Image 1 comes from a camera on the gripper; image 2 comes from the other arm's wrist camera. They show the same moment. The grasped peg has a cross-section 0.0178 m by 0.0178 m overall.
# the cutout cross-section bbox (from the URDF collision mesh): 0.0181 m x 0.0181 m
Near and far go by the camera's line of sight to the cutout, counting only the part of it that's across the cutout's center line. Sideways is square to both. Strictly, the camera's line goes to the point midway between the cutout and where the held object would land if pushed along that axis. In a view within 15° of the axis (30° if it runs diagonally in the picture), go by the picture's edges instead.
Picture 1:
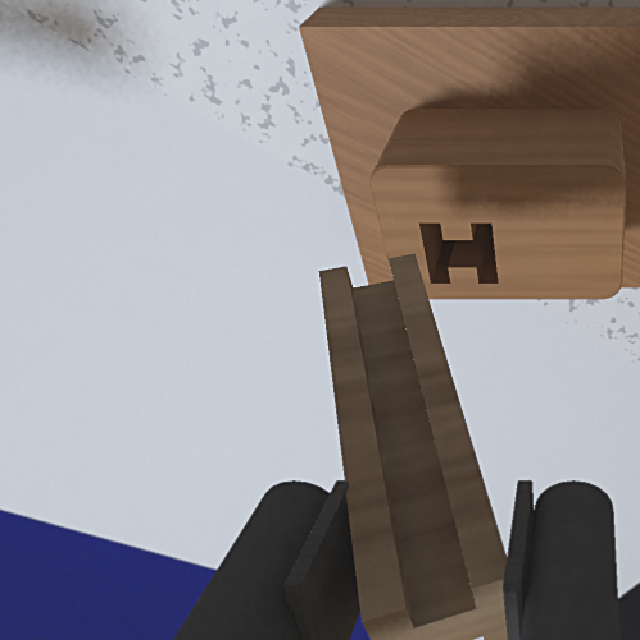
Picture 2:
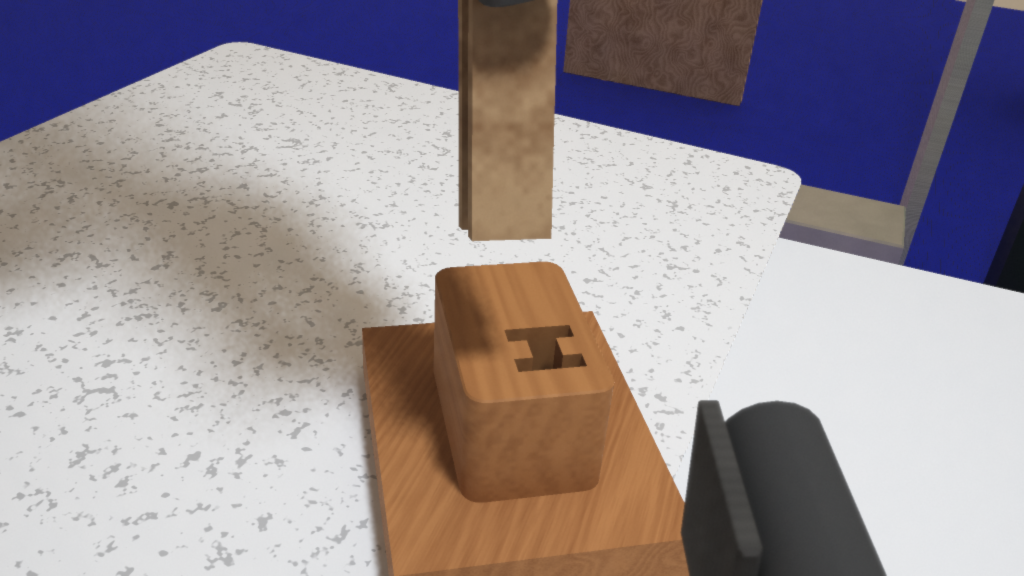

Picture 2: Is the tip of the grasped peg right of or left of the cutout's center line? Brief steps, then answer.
Leading end at [503, 232], cutout at [544, 347]
Gap along the axis ≈ 41.1 mm
Pushed straight in, it lands at [494, 373]
Its miss has a component of 47.8 px left
Scale that way ≈ 3.89 px/mm
Offset = 47.8 / 3.89 = 12.3 mm
Answer: Left
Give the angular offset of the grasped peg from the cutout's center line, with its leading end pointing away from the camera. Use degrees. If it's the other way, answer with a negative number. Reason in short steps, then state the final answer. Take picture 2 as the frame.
If it were straight, the grasped peg would be seen about 60° from end-on
It's seen about 79° from end-on
Its tail end leans 79 - 60 = 19° away from the camera, so its leading end points towards the camera
Answer: -19
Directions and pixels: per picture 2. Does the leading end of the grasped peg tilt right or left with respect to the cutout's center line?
Right
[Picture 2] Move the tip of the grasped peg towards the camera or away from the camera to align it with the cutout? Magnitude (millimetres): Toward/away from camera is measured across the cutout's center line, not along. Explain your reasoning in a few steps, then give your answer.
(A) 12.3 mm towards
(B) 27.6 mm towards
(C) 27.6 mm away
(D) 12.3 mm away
Picture 2: leading end at [503, 232], cutout at [544, 347]
Picture 1: leading end at [377, 299], cutout at [460, 254]
Let g be the gap along the axis, d the offset away from picture 2's camera, and s the offset to the right in picture 2
s ≈ -12.3 mm
In picture 2 it looks 25.1 mm out along the axis: 0.8 g + 0.6 d + 0.02 s = 25.1
In picture 1 it looks -13.2 mm across the axis (right is positive): 1.0 d + 0.07 s = -13.2
Solving: g = 40.9 mm, d = -12.3 mm
Answer: D
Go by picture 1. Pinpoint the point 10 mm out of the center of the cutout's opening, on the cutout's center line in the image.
[454, 275]
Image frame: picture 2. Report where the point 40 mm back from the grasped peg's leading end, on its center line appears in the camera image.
[505, 50]
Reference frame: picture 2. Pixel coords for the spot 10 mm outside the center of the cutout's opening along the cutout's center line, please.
[547, 316]
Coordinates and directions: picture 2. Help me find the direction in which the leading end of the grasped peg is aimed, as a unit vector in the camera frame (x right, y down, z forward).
[-0.01, 0.97, 0.25]
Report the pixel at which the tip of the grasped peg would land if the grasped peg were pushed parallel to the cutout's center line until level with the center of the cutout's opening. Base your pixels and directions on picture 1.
[415, 200]
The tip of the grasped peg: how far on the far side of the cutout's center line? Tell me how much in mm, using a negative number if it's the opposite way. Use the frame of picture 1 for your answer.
-10.4
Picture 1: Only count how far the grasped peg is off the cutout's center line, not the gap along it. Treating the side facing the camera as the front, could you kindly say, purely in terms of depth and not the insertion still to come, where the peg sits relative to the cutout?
In front of it
